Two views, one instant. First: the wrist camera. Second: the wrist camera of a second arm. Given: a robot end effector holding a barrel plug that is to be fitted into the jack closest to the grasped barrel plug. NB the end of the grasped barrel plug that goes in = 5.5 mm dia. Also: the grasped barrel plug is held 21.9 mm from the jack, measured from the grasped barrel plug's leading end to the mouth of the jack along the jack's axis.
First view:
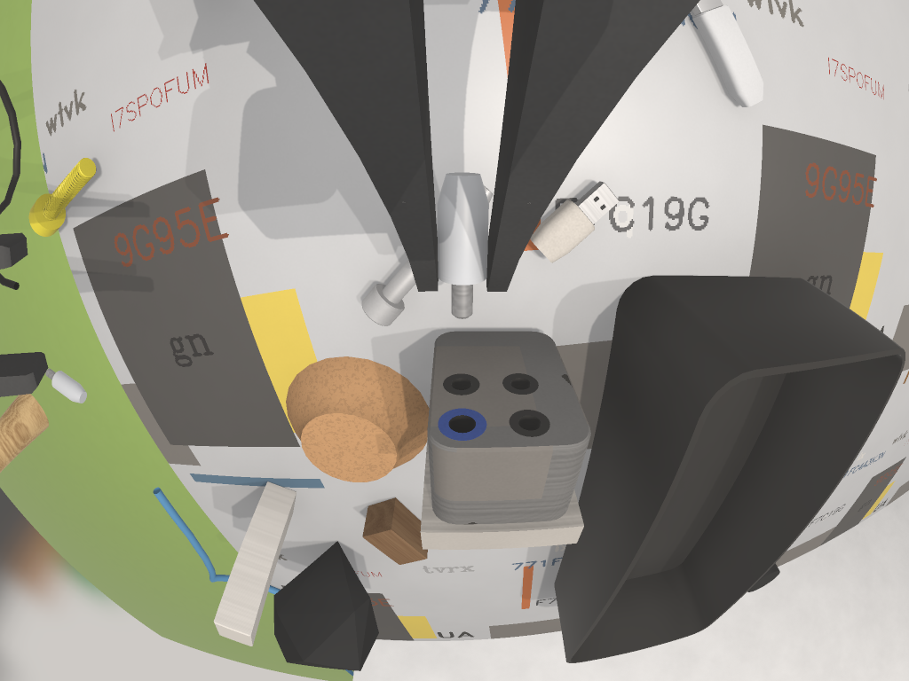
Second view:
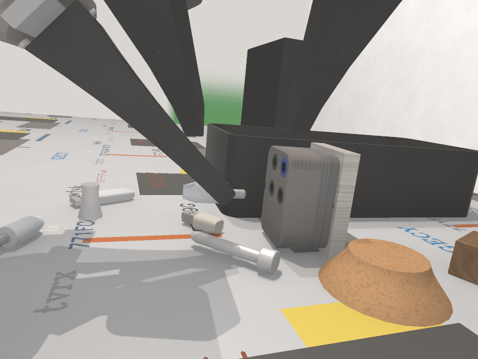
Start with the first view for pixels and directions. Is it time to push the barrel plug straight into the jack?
Yes. It's lined up and straight, so slide it straight in.
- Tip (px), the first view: (462, 315)
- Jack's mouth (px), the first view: (461, 384)
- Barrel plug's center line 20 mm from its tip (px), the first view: (462, 241)
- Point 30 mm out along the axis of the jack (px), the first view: (462, 287)
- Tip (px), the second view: (245, 194)
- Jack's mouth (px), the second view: (280, 195)
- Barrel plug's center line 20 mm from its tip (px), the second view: (211, 192)
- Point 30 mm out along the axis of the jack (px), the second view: (231, 193)
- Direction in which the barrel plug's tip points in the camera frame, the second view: [0.97, 0.05, 0.22]
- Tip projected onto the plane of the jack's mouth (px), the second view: (280, 195)
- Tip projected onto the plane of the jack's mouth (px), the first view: (461, 384)
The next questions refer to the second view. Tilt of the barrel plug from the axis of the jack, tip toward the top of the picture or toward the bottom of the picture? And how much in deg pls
0.3° down
